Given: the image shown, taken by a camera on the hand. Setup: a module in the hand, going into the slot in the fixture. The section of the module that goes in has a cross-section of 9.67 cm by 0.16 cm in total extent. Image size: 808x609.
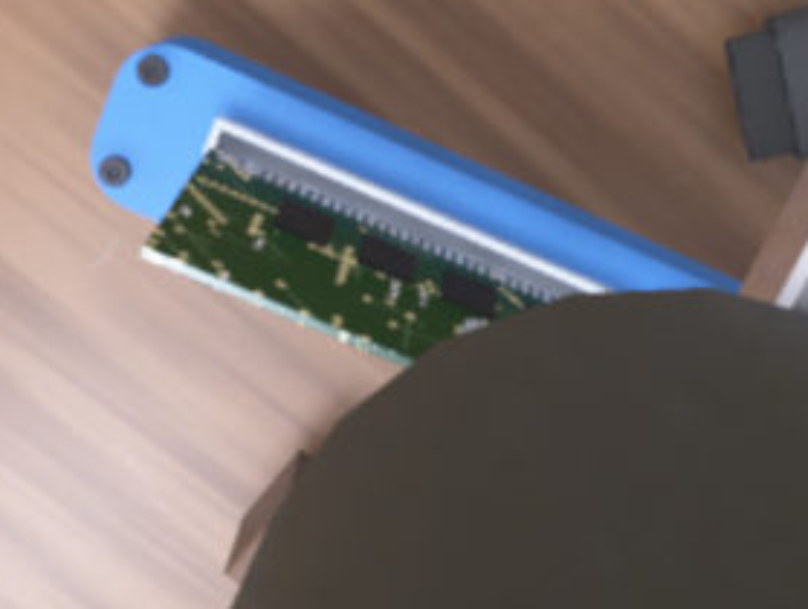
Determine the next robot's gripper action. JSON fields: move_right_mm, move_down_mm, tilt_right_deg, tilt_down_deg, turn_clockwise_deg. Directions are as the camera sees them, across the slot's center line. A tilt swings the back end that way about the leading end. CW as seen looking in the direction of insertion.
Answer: {"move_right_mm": 0.7, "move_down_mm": 0.3, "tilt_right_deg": 3, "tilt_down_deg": -8, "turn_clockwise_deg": 0}
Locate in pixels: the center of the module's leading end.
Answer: (478, 267)
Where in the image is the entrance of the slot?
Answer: (480, 255)
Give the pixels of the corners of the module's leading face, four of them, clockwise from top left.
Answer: (224, 152), (721, 368), (716, 376), (221, 160)
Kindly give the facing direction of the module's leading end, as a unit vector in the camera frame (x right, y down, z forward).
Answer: [0.05, -0.43, 0.90]
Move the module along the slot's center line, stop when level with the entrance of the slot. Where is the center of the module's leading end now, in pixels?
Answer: (476, 253)
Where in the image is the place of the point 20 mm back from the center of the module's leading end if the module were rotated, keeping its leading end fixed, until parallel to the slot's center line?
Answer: (481, 299)
